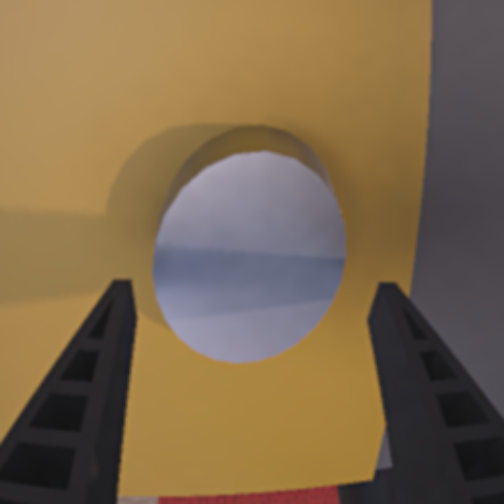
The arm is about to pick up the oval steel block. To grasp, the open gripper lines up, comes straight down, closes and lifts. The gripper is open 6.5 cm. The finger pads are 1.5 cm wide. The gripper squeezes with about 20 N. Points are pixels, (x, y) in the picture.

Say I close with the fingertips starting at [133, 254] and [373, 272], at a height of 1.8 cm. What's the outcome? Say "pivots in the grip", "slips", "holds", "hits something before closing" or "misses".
misses
